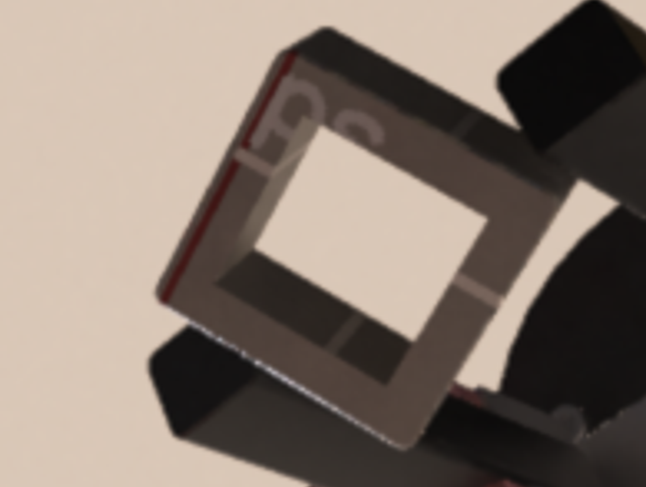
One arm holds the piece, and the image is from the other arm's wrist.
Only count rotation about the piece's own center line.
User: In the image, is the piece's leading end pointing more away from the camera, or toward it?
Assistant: toward

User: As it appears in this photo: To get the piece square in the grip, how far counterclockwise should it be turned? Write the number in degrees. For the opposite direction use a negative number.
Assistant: -20.5

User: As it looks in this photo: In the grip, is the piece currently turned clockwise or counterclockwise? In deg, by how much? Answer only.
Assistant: counterclockwise, 20.5°

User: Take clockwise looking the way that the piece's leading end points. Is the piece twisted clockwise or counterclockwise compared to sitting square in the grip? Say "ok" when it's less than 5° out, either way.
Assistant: clockwise

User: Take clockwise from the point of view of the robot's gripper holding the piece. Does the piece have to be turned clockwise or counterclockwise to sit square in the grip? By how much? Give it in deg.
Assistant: counterclockwise, 20.5°
